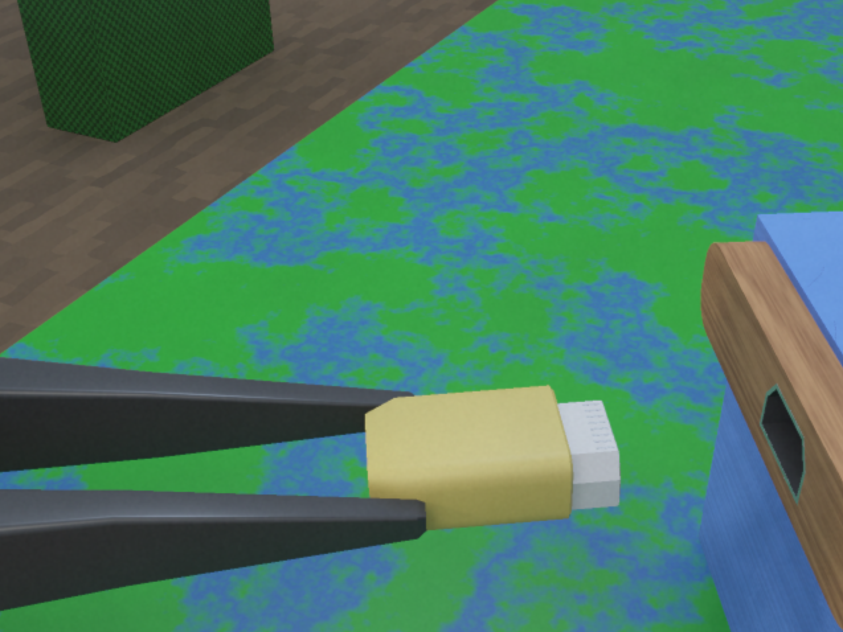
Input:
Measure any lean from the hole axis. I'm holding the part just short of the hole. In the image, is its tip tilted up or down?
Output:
Up
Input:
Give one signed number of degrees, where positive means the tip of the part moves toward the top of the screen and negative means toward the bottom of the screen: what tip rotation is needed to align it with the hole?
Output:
-2.2
